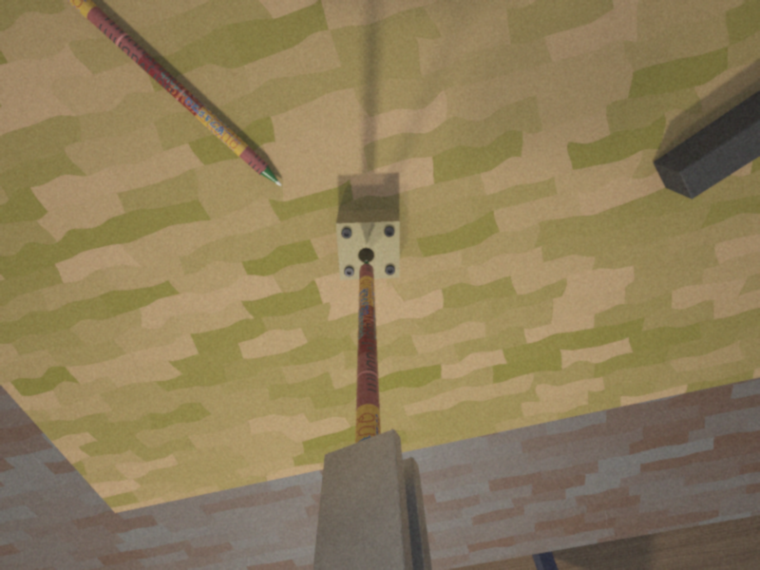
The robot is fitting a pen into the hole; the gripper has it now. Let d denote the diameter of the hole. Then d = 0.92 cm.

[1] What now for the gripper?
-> It's lined up and straight, so slide it straight in.
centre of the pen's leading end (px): [366, 260]
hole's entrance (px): [366, 255]
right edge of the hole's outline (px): [374, 255]
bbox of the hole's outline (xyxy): [358, 247, 374, 262]
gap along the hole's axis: 7.3 mm
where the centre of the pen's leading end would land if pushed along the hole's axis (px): [366, 255]
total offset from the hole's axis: 0.1 mm
